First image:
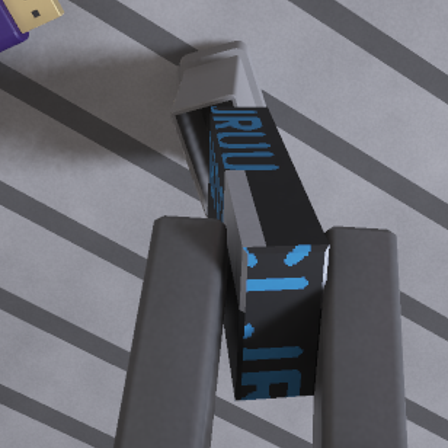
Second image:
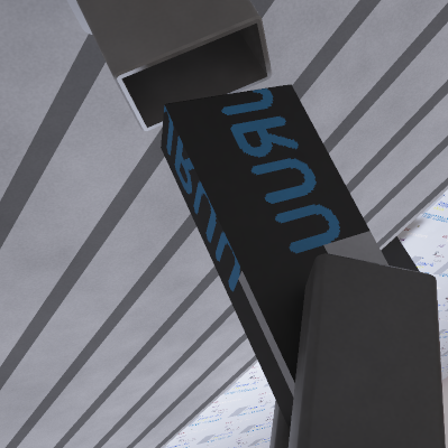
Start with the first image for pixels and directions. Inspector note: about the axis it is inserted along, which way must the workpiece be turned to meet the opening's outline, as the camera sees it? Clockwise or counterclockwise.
counterclockwise
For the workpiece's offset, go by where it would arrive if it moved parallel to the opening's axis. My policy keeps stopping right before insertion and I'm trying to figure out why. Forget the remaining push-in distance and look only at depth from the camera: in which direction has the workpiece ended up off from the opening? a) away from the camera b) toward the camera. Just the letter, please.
b
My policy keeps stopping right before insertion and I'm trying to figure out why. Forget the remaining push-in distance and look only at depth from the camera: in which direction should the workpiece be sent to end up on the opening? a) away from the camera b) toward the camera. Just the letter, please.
a
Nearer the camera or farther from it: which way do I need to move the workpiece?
Farther from it.
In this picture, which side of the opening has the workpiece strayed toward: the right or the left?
It has strayed toward the right.
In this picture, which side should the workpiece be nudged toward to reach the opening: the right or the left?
It should be nudged toward the left.
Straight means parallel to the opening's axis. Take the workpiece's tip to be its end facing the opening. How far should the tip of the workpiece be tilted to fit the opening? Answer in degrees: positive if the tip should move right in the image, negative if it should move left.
+8°
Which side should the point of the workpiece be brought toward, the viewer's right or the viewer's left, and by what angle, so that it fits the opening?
The viewer's right, 8°
